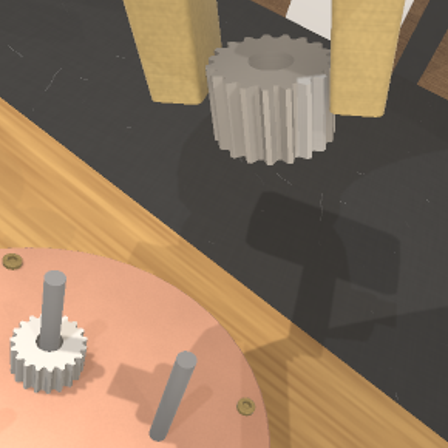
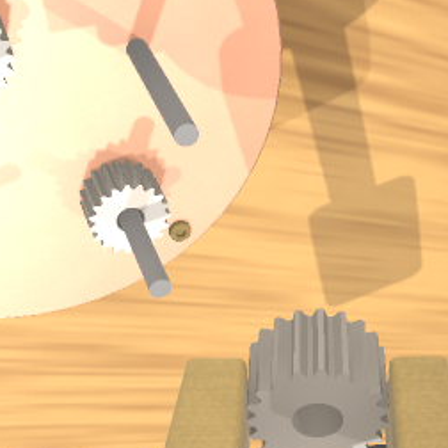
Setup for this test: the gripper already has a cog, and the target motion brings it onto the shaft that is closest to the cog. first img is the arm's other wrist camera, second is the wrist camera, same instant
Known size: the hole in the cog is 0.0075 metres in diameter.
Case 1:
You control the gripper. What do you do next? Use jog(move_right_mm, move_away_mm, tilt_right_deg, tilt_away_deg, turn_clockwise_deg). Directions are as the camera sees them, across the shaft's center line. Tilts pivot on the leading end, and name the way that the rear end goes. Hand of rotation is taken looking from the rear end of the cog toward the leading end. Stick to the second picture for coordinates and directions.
jog(-0.3, 1.0, 20, 8, 0)
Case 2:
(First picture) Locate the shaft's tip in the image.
[186, 359]
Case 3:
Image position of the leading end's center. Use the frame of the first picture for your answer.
[274, 132]
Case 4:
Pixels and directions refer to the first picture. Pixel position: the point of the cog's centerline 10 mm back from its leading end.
[271, 77]
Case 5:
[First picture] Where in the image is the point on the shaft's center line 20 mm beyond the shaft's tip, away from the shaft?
[204, 313]
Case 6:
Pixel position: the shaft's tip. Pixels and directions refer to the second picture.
[186, 135]
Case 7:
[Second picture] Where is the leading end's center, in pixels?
[316, 358]
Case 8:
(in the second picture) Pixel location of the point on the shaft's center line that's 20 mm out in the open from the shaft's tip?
[215, 186]
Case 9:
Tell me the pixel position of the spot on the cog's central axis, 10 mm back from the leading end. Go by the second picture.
[317, 406]
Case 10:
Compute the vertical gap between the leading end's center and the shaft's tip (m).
0.0721
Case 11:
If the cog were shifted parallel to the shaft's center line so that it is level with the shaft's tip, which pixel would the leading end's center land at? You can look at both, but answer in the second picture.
[185, 131]
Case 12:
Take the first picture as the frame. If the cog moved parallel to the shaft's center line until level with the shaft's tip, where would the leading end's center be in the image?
[187, 356]
